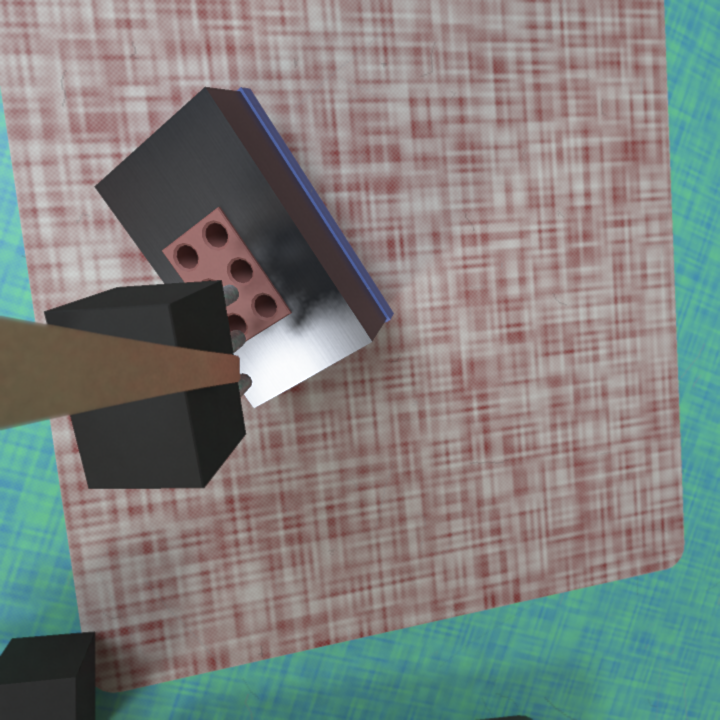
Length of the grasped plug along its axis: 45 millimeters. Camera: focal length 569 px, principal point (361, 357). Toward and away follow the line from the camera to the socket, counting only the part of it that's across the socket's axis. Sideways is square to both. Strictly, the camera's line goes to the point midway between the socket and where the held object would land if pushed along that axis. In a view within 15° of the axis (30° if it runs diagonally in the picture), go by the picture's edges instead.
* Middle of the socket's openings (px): (225, 282)
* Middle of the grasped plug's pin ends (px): (215, 339)
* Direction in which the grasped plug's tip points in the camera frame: [0.14, -0.30, 0.94]
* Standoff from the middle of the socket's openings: 18.6 mm
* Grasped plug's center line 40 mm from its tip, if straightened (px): (123, 406)
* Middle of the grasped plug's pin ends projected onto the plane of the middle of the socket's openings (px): (245, 318)
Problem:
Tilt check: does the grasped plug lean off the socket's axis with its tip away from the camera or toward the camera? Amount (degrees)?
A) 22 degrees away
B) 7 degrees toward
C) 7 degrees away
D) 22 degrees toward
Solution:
C
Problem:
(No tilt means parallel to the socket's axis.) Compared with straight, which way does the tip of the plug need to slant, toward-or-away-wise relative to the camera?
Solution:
Toward the camera
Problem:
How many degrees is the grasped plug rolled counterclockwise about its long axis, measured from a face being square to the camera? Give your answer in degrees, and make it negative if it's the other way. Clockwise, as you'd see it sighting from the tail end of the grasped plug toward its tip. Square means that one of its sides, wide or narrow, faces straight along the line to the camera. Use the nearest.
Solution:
-30
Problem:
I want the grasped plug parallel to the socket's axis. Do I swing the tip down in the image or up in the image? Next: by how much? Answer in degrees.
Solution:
Up, 1 degree
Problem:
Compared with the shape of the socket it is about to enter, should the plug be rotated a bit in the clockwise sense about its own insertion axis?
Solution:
No
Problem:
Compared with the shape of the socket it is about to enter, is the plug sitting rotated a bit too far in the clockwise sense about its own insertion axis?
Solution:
Yes
